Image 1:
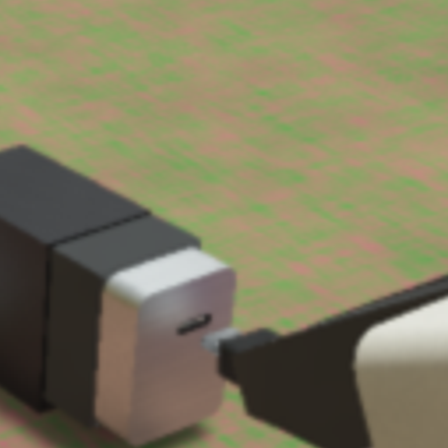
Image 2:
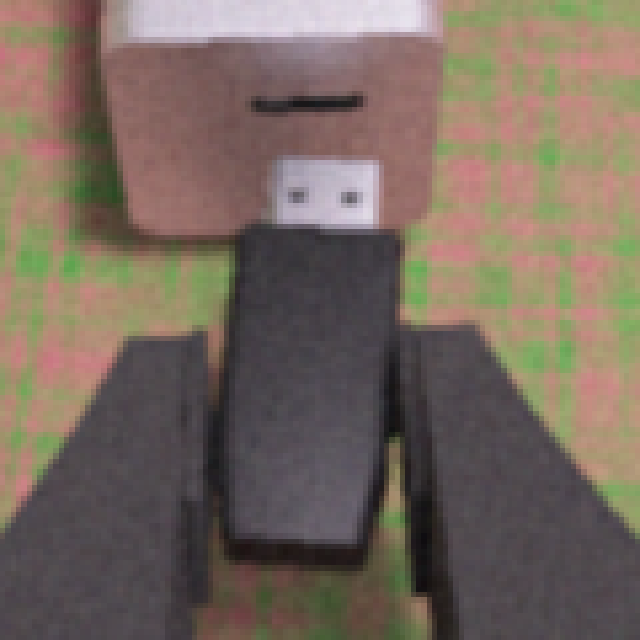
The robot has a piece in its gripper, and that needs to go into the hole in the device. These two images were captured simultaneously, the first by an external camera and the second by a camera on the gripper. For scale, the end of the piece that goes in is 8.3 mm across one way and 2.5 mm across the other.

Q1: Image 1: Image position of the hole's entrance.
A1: [194, 324]

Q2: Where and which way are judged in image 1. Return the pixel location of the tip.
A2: [217, 336]

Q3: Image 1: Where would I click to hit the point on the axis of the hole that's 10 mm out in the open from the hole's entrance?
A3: [232, 346]

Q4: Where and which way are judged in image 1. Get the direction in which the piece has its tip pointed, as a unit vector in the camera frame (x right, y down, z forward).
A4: [-0.43, -0.37, 0.82]

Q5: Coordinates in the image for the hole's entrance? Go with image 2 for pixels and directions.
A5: [307, 103]

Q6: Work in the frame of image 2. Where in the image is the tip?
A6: [327, 166]

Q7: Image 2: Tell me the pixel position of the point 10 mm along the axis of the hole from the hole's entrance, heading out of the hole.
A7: [312, 224]

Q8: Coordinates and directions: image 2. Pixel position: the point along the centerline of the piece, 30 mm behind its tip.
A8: [294, 548]

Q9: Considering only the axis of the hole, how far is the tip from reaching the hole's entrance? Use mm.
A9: 4.9 mm

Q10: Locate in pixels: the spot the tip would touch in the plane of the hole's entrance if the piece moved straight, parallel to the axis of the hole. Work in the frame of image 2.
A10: [324, 108]

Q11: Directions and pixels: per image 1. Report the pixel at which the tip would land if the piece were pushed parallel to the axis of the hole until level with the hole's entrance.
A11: [199, 326]

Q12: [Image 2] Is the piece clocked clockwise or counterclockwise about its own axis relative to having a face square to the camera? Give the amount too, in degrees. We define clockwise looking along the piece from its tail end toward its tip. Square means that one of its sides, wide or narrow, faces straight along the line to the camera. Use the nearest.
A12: Counterclockwise, 2 degrees

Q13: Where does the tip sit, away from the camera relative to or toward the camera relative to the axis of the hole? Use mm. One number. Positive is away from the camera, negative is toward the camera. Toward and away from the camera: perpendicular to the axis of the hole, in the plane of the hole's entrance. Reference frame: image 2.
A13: 0.8

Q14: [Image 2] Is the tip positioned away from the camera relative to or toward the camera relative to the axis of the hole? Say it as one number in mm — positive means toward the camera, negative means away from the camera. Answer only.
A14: -0.8

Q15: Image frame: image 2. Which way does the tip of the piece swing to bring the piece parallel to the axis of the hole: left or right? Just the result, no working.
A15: Left

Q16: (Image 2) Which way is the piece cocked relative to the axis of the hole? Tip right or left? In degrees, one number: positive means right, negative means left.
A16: 6

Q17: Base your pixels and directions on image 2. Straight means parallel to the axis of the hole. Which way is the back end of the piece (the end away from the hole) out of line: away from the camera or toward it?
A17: Toward it

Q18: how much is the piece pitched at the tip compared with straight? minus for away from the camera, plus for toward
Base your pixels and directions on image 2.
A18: -5°
